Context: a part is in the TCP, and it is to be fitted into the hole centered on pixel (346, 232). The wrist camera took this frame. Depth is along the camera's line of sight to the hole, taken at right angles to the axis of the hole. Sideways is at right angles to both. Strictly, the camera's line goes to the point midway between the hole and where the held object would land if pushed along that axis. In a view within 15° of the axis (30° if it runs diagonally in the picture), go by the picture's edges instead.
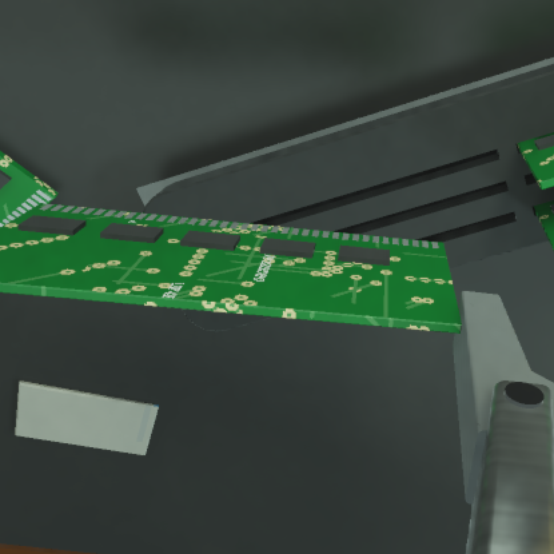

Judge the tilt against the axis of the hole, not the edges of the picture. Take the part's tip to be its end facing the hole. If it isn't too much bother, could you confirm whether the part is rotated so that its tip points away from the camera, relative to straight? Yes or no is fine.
Yes
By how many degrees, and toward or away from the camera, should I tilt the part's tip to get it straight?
2 degrees, toward the camera.
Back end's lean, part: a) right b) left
a
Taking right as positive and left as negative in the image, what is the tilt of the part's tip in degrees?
-2°
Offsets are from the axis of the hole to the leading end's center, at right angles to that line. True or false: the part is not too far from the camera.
True
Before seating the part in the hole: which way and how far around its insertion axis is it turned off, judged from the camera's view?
clockwise 24°
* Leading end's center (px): x=246, y=226
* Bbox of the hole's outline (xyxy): [196, 181, 504, 279]
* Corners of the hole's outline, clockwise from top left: x=196, y=271, x=502, y=181, x=504, y=191, x=201, y=279
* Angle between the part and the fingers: 3°
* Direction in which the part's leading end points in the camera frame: [-0.03, -0.36, 0.93]
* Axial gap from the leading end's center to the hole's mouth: 27.3 mm
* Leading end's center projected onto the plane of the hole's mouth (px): x=274, y=187
